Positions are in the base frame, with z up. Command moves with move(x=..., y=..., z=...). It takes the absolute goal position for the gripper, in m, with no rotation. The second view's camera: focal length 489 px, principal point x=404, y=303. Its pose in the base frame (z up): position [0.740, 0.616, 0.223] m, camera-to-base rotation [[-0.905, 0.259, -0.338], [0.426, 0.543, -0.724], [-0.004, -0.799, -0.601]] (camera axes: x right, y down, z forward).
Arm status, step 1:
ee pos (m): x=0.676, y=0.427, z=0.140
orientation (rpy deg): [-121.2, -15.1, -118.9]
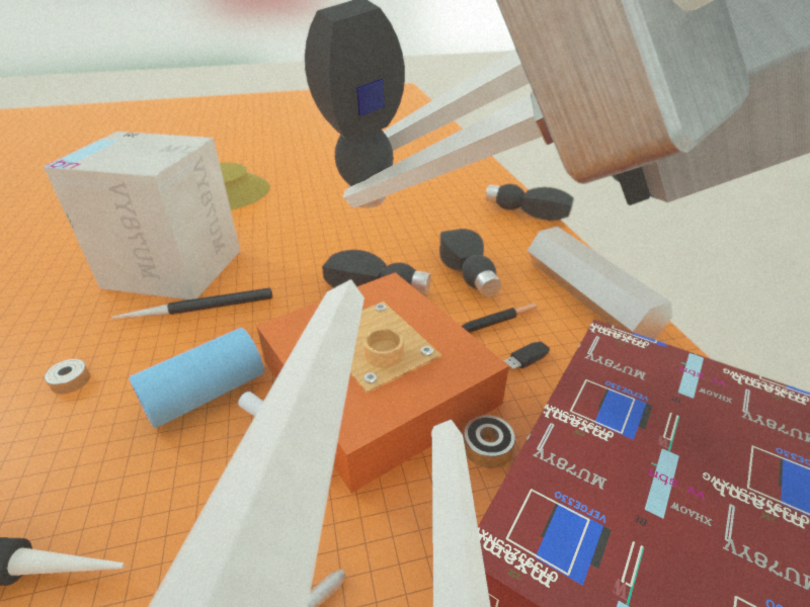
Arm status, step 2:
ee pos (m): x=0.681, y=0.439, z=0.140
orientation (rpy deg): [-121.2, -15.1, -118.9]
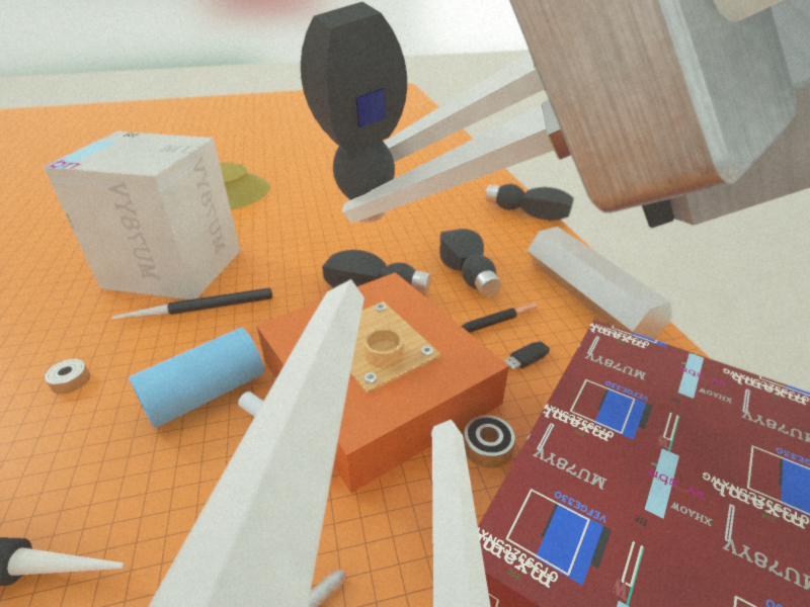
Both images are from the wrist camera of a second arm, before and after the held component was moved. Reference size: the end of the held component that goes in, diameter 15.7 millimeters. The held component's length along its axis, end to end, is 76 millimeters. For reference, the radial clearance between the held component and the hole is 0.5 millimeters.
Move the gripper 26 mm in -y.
move(x=0.681, y=0.413, z=0.140)
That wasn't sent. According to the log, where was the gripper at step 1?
x=0.676, y=0.427, z=0.140
